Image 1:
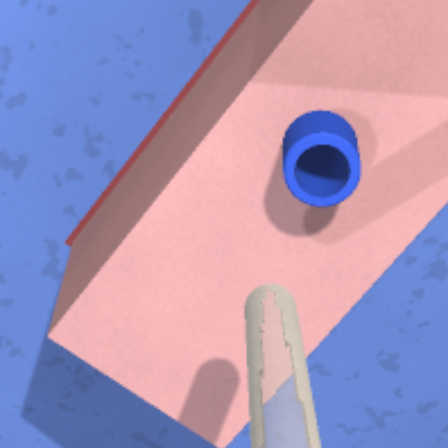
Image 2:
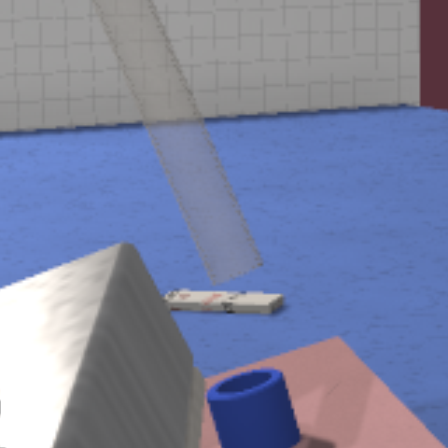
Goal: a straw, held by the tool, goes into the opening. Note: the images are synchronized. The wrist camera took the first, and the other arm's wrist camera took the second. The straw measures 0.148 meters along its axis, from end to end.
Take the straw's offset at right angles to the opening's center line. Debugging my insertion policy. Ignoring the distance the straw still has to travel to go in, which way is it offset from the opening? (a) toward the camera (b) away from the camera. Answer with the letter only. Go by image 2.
a
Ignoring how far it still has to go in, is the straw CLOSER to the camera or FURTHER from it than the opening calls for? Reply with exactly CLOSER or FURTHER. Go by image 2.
CLOSER
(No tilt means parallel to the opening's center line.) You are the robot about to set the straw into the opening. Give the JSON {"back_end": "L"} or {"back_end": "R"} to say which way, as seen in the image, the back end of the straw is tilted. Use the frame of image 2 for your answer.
{"back_end": "L"}
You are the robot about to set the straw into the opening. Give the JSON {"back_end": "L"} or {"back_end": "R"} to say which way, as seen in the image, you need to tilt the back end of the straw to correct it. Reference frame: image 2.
{"back_end": "R"}
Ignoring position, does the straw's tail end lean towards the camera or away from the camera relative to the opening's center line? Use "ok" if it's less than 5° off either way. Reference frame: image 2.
away
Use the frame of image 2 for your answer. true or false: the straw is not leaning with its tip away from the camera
true
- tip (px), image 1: [270, 309]
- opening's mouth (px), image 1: [322, 171]
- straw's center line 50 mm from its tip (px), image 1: [282, 414]
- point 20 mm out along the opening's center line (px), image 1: [326, 219]
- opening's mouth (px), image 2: [243, 382]
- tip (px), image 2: [238, 274]
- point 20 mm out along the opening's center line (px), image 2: [209, 265]
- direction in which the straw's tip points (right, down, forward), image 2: [0.39, 0.92, 0.12]
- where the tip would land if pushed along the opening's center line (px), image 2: [275, 404]
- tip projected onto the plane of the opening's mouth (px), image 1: [269, 253]
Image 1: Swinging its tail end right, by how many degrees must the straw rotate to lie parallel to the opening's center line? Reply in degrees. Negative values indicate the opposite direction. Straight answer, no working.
-2.0
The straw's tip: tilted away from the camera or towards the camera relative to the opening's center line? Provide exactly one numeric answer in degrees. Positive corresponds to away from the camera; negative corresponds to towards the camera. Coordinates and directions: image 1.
11.3
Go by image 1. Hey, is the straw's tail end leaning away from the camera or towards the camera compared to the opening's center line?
towards
